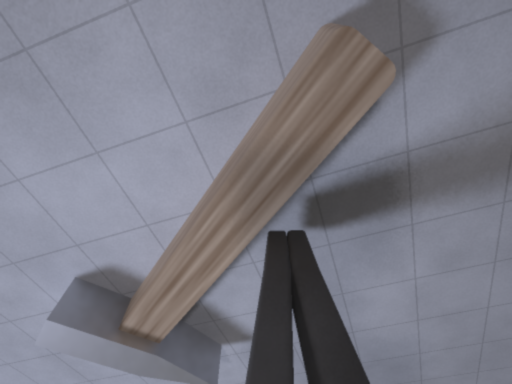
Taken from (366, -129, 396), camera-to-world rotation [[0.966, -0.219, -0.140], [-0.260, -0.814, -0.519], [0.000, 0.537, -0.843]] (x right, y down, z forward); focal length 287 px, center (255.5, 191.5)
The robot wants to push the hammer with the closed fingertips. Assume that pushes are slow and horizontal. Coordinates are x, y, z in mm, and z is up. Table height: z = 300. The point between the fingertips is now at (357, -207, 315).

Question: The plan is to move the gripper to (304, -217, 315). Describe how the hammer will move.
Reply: It slides, and turns counterclockwise by about 20° (seen from above).
